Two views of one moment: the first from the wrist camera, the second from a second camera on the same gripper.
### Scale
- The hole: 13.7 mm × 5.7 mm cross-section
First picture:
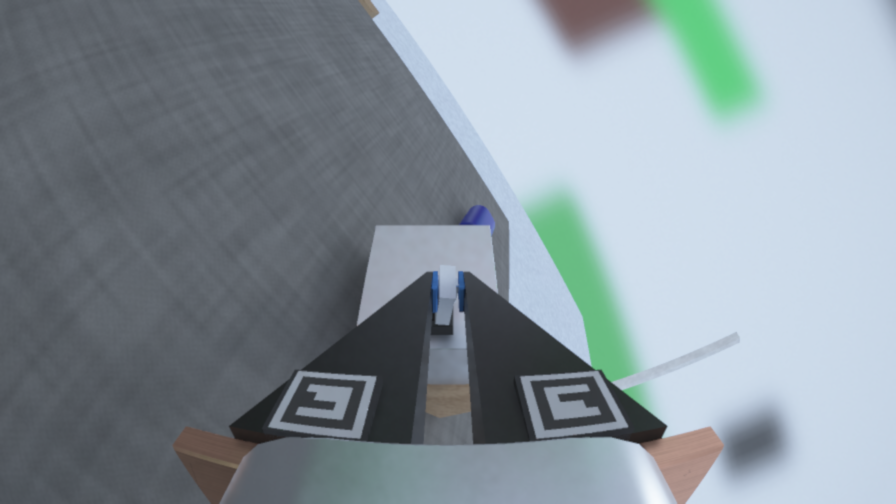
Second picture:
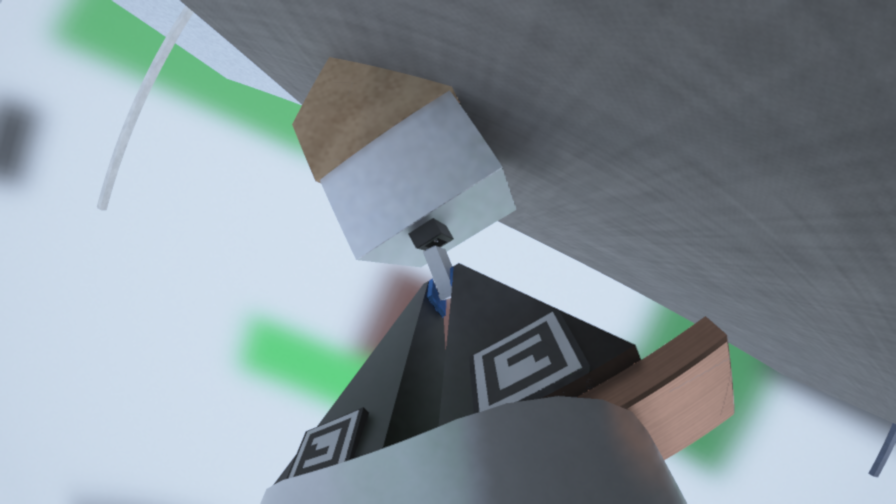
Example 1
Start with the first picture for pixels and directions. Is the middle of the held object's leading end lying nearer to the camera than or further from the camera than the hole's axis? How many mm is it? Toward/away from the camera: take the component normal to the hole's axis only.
3.7 mm nearer

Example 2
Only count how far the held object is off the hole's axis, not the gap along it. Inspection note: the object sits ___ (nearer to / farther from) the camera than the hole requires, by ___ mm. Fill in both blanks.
Nearer to, 3.7 mm
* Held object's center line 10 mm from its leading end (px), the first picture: (445, 294)

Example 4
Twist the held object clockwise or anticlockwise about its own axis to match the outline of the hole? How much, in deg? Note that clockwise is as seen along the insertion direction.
0 degrees
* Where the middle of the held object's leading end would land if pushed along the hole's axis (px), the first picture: (442, 313)
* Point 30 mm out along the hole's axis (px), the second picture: (476, 316)
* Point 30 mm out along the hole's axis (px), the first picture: (438, 253)
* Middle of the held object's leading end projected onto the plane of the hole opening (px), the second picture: (431, 244)
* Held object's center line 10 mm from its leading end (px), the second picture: (444, 275)
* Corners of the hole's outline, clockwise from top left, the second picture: (424, 246), (437, 237), (447, 241), (435, 249)
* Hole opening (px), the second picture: (436, 244)
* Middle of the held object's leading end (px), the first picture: (442, 310)
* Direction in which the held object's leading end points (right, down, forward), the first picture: [-0.12, 0.69, 0.71]
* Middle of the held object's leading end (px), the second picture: (434, 249)
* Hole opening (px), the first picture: (439, 306)

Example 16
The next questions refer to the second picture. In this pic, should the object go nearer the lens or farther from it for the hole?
Farther

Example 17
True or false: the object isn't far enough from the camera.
True
